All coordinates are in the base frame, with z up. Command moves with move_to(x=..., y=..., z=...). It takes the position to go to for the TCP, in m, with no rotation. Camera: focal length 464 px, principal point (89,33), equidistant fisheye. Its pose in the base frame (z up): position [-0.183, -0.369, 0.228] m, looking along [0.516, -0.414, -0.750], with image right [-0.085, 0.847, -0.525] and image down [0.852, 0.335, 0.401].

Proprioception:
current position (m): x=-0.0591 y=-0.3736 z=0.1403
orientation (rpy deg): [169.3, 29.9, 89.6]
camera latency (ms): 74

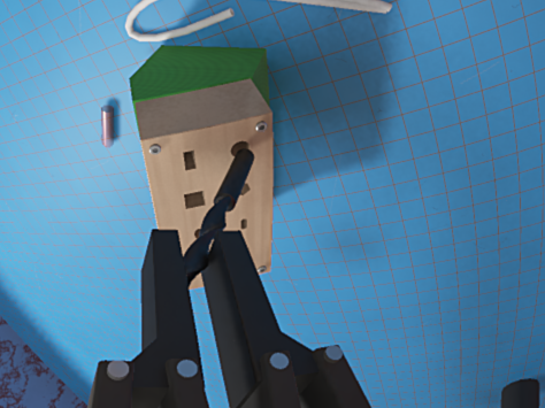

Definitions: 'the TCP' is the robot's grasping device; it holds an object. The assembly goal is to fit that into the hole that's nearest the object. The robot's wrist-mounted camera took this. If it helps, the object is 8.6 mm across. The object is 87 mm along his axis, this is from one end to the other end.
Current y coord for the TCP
-0.3736 m

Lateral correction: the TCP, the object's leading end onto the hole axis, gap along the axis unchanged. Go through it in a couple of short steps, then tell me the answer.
Now at x=-0.0591 y=-0.3736 z=0.1403
Move by x=-0.0016 y=-0.0019 z=0.0007
x: -0.0591 - 0.0016 = -0.0607
y: -0.3736 - 0.0019 = -0.3755
z: 0.1403 + 0.0007 = 0.1410
=> move_to(x=-0.0607, y=-0.3755, z=0.1410)

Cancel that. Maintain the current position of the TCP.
move_to(x=-0.0591, y=-0.3736, z=0.1403)
